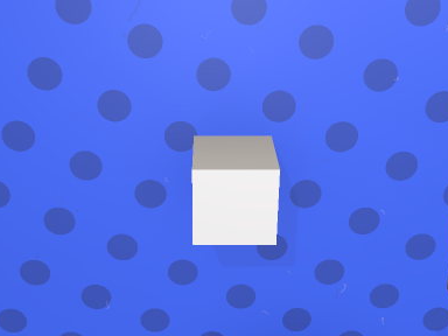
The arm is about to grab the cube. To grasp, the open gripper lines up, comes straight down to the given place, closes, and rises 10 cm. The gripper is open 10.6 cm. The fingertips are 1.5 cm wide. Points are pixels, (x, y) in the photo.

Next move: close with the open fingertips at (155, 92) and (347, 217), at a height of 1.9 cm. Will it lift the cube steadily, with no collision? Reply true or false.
false
